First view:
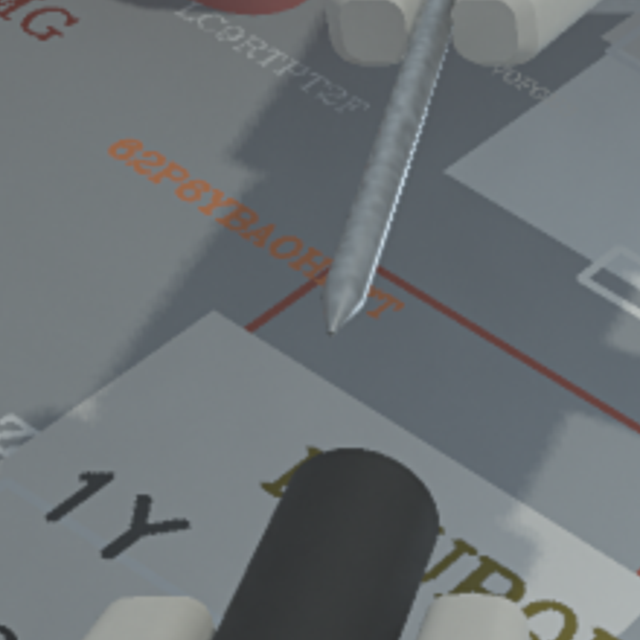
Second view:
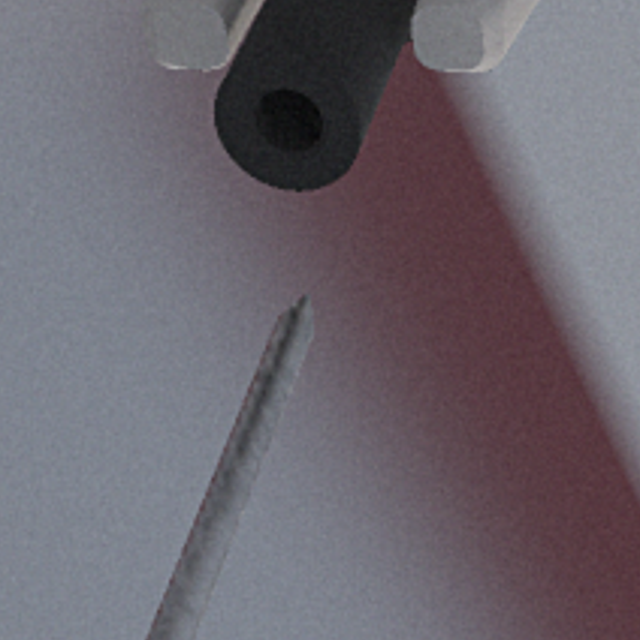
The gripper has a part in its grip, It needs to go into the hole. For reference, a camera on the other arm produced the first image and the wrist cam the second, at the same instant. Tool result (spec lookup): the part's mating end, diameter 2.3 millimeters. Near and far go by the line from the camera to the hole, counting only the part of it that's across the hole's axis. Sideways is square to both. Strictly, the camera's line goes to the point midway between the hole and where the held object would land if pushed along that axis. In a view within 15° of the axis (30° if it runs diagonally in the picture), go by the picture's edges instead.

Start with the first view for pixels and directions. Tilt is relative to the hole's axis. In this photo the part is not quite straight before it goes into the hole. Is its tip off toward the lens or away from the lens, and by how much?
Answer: Away from the lens, 3°
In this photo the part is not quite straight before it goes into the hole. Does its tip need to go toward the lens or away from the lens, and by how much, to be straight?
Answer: Toward the lens, 3°
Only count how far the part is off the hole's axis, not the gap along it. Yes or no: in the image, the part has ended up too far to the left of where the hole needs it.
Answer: Yes
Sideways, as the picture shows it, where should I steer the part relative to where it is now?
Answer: Further right
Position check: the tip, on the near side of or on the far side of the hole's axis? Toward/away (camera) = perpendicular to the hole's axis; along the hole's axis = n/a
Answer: near side
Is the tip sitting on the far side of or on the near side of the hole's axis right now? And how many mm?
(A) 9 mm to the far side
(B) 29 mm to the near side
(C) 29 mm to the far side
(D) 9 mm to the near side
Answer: D
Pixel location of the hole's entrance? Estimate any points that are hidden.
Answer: (361, 515)
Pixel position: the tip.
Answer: (330, 333)
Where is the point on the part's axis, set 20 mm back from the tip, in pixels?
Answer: (390, 158)
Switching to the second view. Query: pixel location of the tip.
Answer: (307, 295)
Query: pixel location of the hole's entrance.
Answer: (287, 124)
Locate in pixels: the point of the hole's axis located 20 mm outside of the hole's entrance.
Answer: (209, 290)
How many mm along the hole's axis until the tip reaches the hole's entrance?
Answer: 1 mm
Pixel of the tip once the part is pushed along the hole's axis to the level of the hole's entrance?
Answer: (311, 287)
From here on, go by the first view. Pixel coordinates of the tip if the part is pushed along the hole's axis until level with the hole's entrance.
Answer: (326, 342)
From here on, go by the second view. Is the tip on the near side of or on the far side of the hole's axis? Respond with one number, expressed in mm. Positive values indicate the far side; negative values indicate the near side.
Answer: +10
